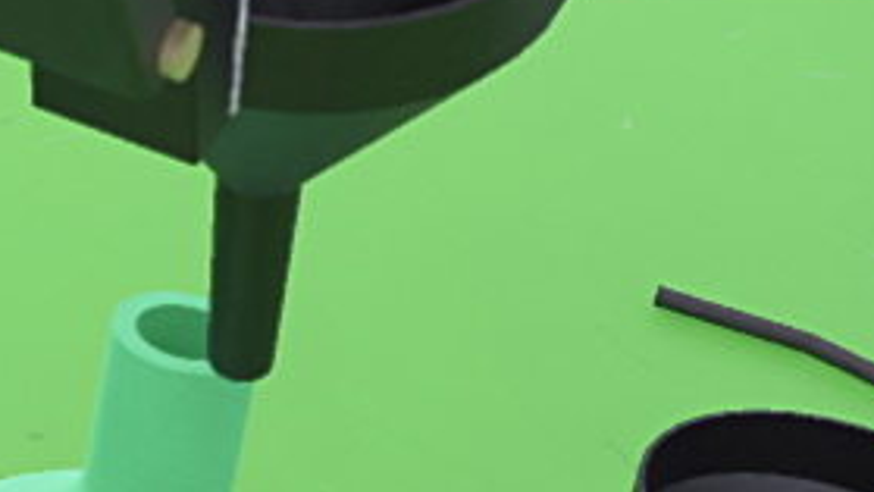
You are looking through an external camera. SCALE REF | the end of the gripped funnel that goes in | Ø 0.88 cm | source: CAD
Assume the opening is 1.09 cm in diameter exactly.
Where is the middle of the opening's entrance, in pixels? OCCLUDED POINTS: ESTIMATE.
(186, 332)
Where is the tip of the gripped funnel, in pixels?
(240, 357)
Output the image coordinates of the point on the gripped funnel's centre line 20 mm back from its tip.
(254, 220)
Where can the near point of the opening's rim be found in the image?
(180, 358)
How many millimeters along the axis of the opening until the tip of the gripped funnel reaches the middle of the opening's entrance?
1.7 mm
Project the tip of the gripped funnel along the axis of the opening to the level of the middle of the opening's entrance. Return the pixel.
(237, 371)
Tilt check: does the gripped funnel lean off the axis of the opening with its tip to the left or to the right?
Right
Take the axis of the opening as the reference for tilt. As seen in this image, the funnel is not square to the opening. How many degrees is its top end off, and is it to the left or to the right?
3.9 degrees, to the left
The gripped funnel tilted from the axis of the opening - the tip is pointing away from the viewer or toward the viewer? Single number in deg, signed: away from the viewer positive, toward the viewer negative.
15.5
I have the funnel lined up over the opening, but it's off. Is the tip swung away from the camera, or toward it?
Away from the camera.
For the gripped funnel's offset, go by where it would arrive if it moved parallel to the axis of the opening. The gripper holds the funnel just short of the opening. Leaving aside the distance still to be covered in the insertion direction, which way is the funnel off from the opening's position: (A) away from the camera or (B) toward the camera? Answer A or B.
B
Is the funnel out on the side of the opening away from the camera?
No
